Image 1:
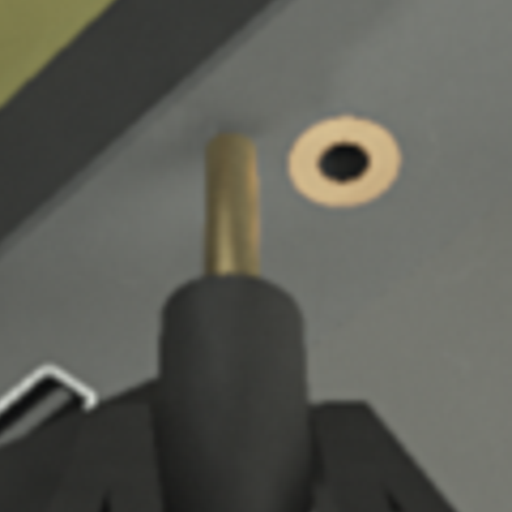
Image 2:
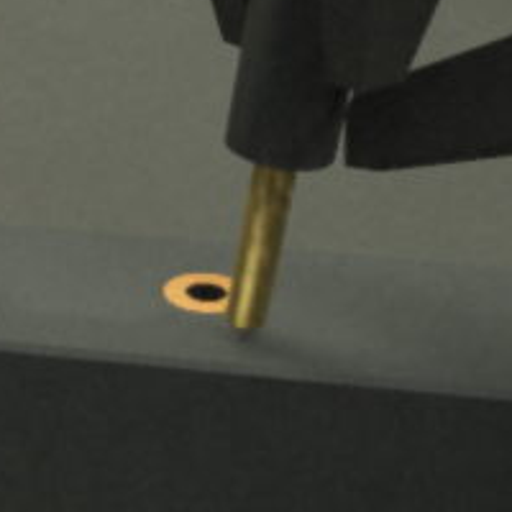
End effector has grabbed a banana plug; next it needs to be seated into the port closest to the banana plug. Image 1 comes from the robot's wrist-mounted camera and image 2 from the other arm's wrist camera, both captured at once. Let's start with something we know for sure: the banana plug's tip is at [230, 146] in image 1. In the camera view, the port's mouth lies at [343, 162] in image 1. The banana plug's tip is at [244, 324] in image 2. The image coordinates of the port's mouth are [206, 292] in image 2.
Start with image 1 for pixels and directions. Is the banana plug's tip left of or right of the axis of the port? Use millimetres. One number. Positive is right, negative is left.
-9

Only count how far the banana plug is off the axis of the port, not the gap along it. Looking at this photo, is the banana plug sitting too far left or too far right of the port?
It's sitting too far left.

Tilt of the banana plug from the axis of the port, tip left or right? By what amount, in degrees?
4.7 degrees right

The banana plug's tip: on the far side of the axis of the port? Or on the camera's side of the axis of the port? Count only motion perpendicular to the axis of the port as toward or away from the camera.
camera's side

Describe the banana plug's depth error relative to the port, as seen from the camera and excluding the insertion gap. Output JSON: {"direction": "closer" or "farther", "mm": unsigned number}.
{"direction": "closer", "mm": 4}

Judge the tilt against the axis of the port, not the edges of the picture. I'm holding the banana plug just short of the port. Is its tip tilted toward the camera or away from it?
Toward the camera.

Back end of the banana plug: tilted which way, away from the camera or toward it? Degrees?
Away from the camera, 3.2°
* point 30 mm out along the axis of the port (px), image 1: [410, 464]
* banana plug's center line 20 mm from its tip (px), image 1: [231, 346]
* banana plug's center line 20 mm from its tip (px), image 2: [283, 126]
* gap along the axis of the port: 1 mm
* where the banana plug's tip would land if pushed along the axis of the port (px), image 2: [242, 337]
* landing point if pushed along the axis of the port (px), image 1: [229, 135]
